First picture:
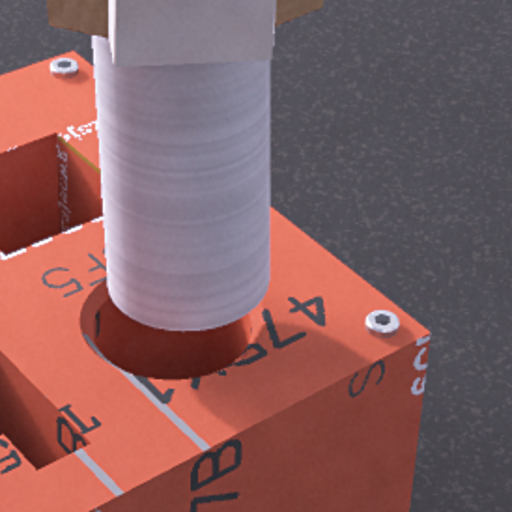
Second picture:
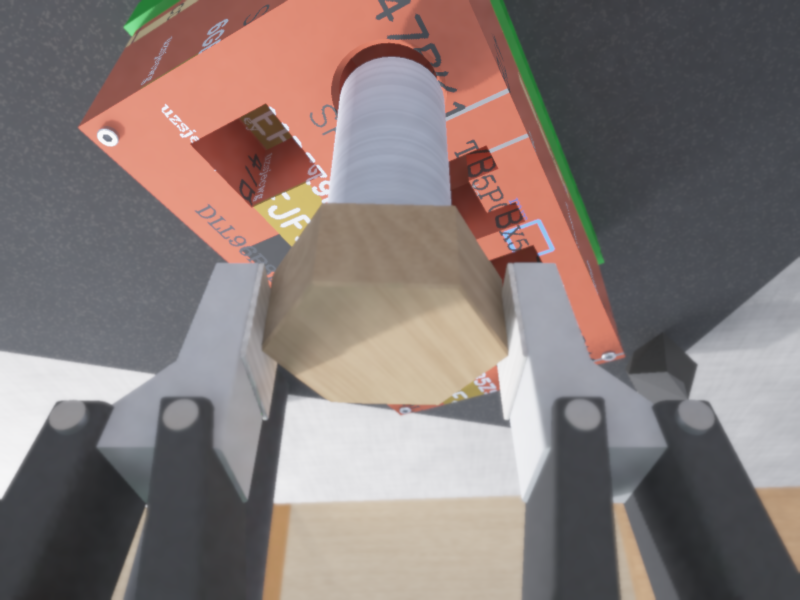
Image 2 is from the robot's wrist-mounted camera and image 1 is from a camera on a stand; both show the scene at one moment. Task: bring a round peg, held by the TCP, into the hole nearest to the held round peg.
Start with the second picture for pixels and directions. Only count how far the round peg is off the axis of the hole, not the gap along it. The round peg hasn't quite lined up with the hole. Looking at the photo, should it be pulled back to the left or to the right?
It should be pulled back to the left.

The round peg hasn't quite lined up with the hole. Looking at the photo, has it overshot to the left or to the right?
It has overshot to the right.

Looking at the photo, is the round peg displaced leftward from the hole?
No

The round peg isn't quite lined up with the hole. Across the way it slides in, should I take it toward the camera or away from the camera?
away

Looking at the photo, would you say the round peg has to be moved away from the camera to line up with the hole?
Yes

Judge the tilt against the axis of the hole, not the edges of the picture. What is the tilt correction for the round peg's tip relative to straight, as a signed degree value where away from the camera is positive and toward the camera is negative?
+2.2°

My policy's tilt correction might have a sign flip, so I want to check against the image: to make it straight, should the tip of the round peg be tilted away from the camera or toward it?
The tip should be tilted away from the camera.
